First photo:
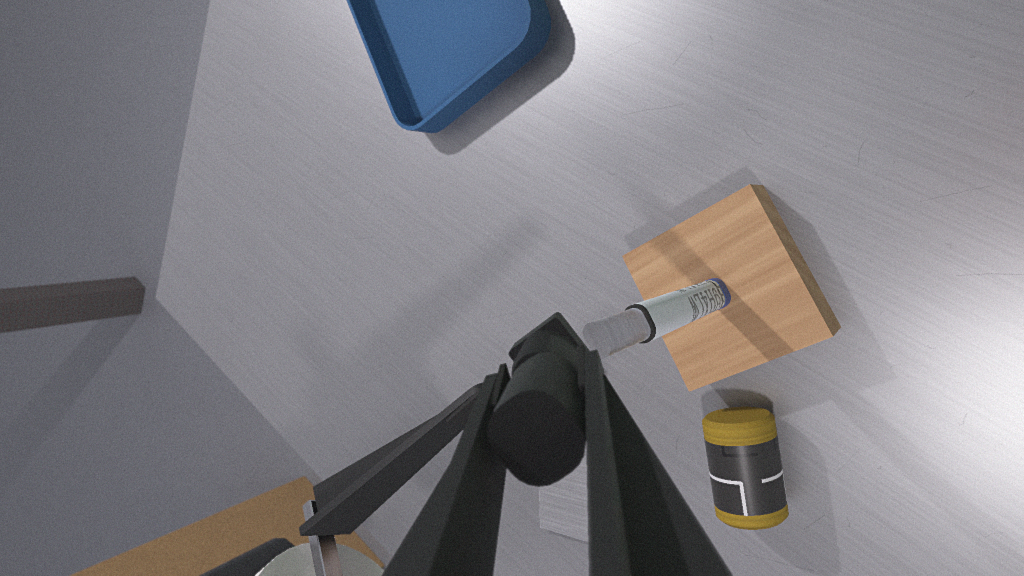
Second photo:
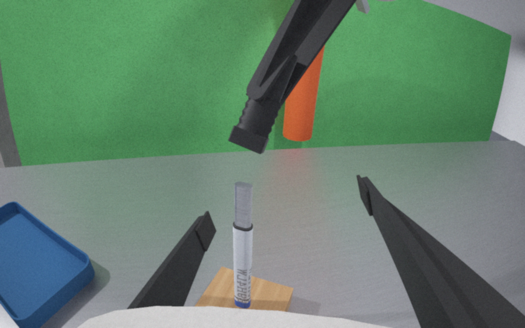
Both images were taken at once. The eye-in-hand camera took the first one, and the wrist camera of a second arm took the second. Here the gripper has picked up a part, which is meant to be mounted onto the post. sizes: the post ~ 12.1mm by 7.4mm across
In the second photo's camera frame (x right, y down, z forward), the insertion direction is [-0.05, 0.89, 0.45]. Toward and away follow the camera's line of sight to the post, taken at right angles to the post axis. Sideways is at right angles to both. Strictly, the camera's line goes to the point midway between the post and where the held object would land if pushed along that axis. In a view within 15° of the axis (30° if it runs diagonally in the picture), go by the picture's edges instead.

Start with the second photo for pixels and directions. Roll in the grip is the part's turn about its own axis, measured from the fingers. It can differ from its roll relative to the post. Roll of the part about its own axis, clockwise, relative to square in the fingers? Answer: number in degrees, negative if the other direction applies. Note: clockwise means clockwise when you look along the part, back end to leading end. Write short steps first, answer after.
Across its leading end, its midline runs from (230, 140) to (262, 153)
Square in the fingers, that would run from (233, 140) to (260, 153)
So it's rolled about 23° counterclockwise
Answer: -23
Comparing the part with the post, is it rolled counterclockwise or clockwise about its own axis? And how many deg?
8 deg counterclockwise
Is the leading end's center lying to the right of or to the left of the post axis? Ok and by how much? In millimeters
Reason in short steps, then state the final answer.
Leading end at (246, 147), post at (243, 185)
Gap along the axis ≈ 26.2 mm
Pushed straight on, it lands at (245, 184)
Its miss has a component of 1.9 px right
Scale that way ≈ 1.55 px/mm
Offset = 1.9 / 1.55 = 1.2 mm
Answer: 1.2 mm right
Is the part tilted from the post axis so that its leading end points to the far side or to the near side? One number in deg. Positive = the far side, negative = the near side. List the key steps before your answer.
If it were straight, the part would be seen about 66° from end-on
It's seen about 84° from end-on
Its back end leans 84 - 66 = 18° to the far side, so its leading end points to the near side
Answer: -18
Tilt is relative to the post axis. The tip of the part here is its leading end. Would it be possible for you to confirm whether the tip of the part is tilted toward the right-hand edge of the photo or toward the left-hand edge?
It is tilted toward the left-hand edge.
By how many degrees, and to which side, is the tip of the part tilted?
20° to the left
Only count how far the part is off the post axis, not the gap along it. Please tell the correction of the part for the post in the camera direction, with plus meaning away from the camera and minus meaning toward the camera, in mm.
-1.1 mm
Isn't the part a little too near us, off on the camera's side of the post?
No
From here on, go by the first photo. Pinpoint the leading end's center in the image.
(558, 357)
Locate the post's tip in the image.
(596, 340)
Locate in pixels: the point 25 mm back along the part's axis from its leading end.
(551, 382)
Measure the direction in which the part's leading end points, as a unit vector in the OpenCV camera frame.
[0.15, -0.13, 0.98]
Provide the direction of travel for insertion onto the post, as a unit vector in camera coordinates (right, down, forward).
[0.58, -0.11, 0.81]
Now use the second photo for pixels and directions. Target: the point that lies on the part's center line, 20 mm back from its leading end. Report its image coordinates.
(258, 116)
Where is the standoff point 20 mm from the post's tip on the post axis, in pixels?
(243, 157)
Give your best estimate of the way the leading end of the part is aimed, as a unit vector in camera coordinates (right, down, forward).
[-0.38, 0.92, 0.13]
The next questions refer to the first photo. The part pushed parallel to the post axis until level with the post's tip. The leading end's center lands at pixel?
(601, 340)
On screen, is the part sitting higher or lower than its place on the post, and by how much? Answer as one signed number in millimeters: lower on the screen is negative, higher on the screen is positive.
-0.6 mm
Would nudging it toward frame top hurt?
No
